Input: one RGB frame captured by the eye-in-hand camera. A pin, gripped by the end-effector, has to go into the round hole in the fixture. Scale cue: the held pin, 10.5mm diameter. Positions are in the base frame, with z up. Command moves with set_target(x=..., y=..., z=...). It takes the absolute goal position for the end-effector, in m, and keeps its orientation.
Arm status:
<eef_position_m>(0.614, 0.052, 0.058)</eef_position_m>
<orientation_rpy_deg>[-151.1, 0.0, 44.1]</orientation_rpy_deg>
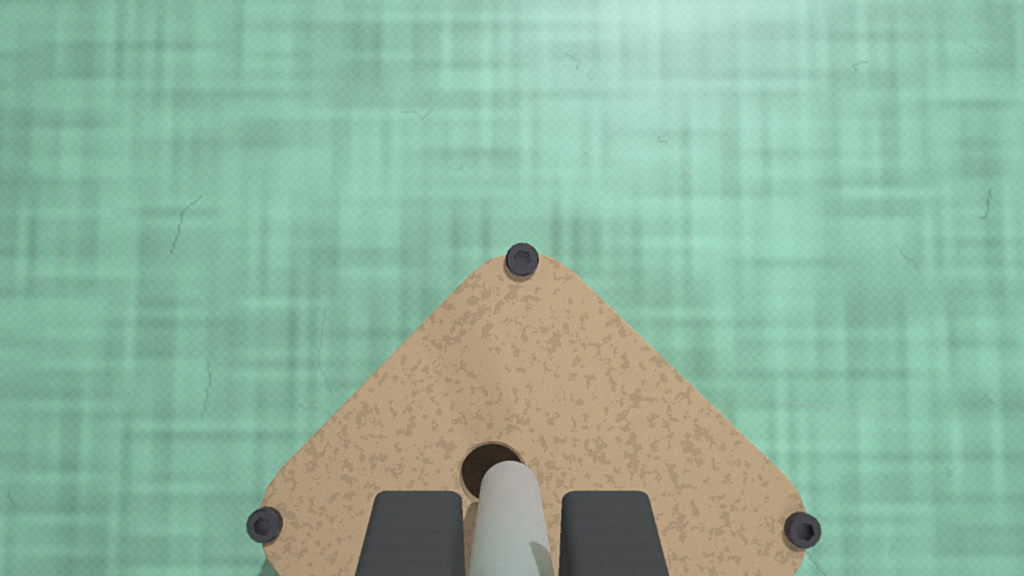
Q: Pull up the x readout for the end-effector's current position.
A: 0.614

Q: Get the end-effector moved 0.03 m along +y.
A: set_target(x=0.614, y=0.082, z=0.058)

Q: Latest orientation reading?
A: [-151.1, 0.0, 44.1]
